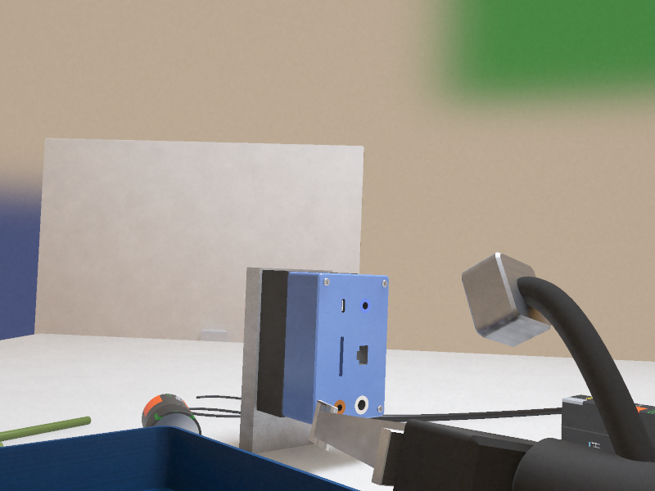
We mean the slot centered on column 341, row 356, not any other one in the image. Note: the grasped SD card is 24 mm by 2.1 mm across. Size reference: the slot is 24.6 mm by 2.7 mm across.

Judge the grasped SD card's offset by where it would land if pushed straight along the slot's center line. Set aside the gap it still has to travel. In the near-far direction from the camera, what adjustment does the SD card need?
Move it farther from the camera.
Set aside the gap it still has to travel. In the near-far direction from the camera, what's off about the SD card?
It's too near the camera.
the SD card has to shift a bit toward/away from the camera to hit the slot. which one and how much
away, 11 mm
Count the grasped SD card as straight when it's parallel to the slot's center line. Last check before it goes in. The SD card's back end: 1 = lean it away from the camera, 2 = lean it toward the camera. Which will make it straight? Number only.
1
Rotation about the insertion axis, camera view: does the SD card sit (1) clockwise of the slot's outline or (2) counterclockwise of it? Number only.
1
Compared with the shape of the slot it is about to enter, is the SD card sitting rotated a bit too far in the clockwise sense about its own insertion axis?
Yes
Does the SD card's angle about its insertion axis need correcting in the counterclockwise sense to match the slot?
Yes.
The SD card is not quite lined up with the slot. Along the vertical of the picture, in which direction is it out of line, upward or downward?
Downward
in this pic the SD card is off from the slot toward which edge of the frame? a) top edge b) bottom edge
b
